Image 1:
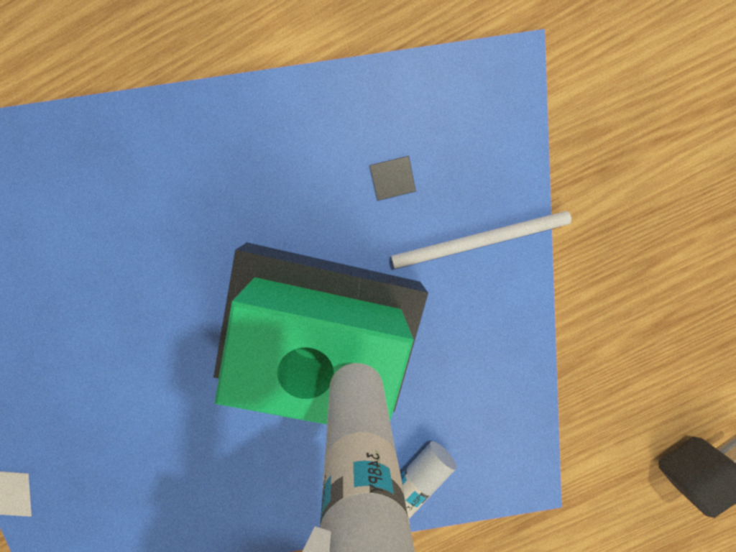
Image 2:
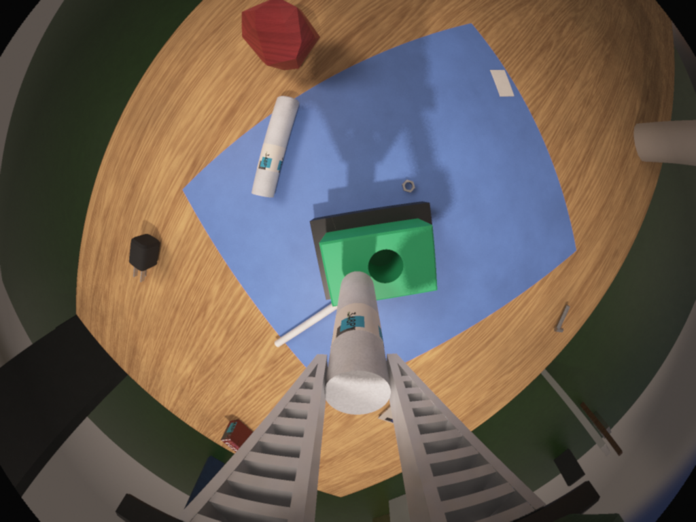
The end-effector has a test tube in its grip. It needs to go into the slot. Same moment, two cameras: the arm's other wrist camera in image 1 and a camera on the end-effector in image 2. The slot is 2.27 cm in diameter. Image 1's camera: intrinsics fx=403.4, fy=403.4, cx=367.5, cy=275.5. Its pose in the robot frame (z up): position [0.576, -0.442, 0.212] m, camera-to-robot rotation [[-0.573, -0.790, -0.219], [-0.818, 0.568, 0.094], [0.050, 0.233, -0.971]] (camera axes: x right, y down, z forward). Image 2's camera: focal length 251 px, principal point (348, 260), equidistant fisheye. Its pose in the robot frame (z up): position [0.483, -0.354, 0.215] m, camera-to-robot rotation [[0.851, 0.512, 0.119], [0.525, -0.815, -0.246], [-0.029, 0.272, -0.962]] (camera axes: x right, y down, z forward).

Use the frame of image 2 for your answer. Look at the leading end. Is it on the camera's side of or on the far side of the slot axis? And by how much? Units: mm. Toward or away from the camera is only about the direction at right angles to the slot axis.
5 mm to the far side

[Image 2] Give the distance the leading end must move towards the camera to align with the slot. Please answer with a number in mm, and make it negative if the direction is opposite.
5

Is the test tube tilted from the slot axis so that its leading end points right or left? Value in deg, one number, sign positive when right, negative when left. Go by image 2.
0
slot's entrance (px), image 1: (305, 373)
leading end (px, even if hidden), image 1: (356, 386)
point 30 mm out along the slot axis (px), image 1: (296, 416)
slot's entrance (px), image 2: (385, 266)
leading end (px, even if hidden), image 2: (357, 286)
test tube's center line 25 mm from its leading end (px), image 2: (357, 305)
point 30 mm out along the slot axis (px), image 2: (392, 283)
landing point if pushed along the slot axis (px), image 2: (357, 279)
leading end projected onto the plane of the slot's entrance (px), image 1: (355, 370)
